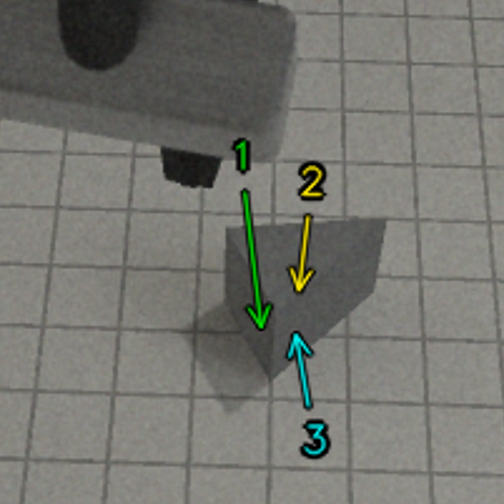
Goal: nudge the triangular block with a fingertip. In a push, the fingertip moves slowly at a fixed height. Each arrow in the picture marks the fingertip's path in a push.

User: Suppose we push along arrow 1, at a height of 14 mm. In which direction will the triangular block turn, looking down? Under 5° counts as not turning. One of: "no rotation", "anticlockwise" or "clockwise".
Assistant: anticlockwise
